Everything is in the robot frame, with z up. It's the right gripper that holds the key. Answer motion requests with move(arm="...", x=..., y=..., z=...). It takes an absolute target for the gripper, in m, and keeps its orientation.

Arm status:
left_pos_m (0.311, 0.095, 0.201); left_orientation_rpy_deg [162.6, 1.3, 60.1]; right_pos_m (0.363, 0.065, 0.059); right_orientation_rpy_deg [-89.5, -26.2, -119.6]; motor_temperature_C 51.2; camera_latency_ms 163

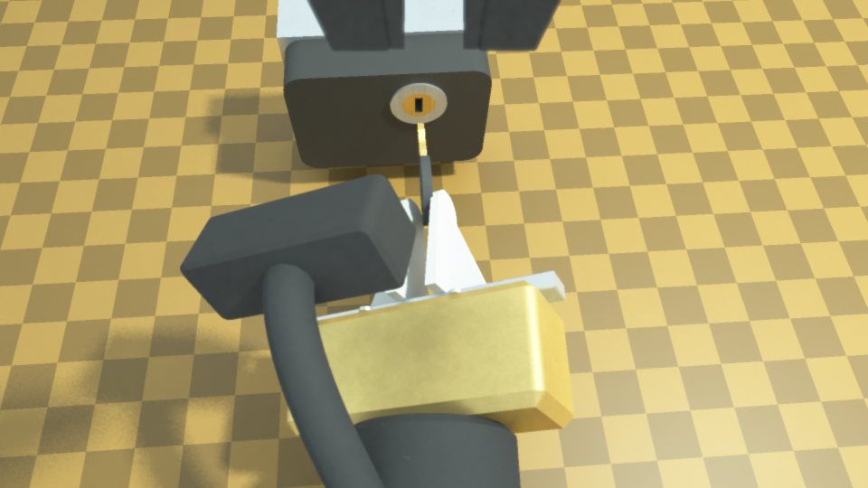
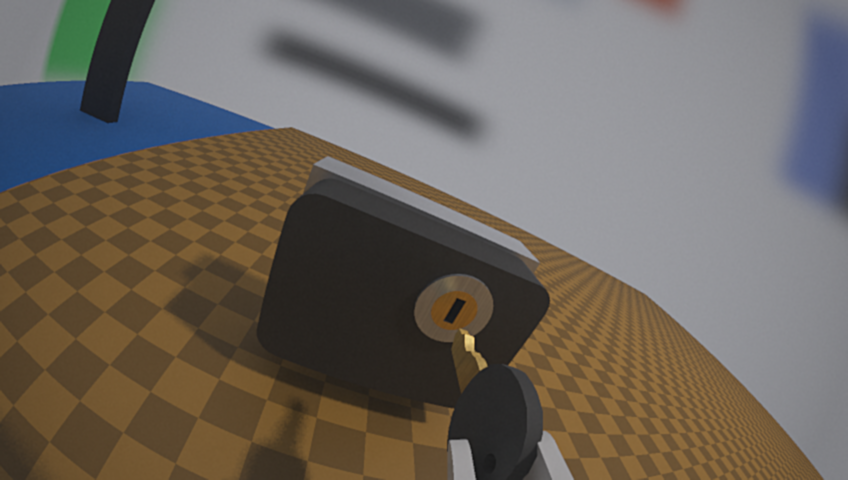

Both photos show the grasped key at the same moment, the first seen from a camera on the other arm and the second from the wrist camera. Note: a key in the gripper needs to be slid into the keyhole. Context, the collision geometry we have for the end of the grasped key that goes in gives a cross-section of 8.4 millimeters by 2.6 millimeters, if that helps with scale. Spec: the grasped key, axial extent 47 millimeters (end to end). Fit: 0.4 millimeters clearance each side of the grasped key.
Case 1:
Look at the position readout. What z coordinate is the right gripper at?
0.059
